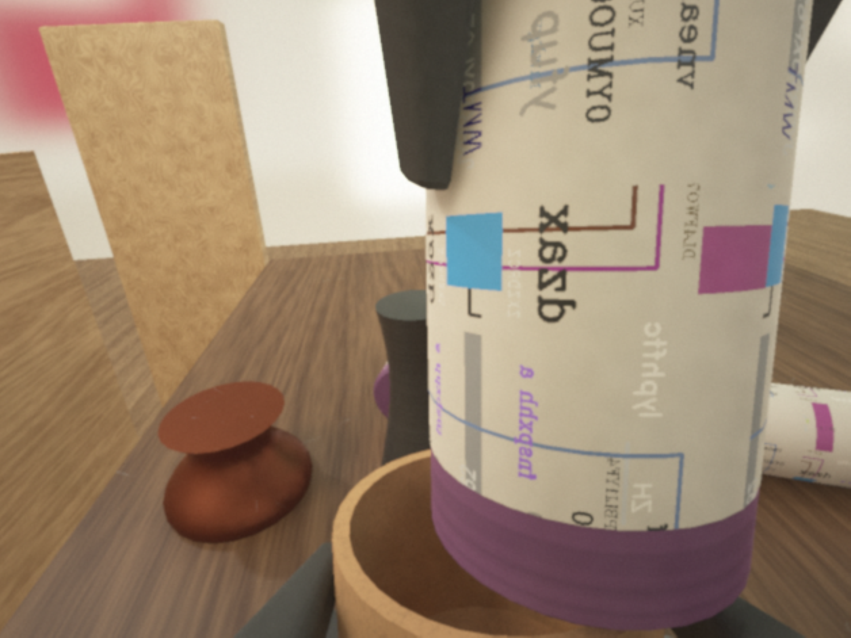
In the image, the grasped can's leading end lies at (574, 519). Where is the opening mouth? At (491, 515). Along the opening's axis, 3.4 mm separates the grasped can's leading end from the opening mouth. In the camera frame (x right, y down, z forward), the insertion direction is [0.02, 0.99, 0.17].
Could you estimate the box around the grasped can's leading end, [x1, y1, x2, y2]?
[443, 457, 732, 630]
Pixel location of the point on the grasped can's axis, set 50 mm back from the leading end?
(584, 244)
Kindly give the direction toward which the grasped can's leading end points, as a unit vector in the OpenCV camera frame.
[0.02, 0.99, 0.17]
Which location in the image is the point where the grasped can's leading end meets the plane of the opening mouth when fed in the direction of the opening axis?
(573, 536)
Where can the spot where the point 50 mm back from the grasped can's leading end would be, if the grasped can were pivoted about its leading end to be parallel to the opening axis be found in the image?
(584, 244)
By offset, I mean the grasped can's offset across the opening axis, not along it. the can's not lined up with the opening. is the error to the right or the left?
to the right
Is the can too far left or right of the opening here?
right
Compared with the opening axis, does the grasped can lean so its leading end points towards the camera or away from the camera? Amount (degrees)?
0°
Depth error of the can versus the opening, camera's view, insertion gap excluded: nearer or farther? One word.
nearer
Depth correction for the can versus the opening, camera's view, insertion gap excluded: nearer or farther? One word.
farther
